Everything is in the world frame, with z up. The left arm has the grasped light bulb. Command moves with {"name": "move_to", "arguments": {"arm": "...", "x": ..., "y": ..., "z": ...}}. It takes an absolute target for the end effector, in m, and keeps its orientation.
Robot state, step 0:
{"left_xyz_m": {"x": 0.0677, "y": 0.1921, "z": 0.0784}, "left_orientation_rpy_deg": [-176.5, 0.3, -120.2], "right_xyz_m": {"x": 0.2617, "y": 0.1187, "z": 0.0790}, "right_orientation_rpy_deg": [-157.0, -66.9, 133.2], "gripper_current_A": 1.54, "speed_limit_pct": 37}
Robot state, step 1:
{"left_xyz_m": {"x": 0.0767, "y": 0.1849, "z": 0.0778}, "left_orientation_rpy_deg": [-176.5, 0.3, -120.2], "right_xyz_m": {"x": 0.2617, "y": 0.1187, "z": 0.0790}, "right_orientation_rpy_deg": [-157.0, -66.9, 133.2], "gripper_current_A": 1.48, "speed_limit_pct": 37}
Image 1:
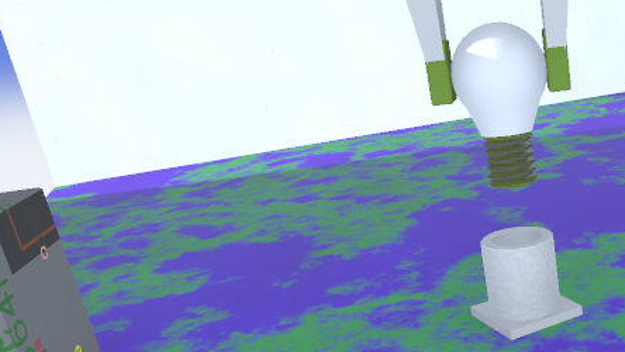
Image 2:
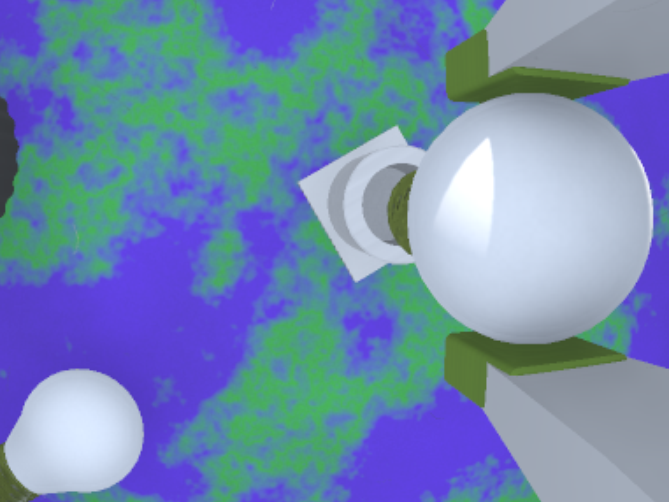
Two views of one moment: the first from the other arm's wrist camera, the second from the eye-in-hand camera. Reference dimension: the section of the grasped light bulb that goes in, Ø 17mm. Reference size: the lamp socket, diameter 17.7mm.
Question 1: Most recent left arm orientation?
[-176.5, 0.3, -120.2]

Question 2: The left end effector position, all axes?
{"x": 0.0767, "y": 0.1849, "z": 0.0778}
